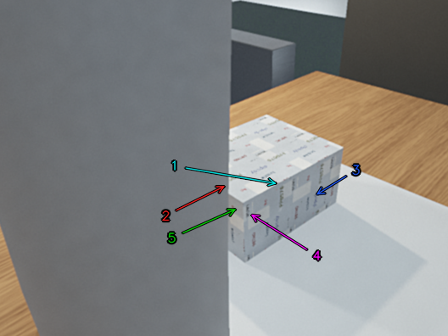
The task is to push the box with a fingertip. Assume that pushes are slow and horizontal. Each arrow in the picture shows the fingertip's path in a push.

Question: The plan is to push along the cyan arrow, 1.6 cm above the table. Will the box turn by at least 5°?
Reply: Yes.
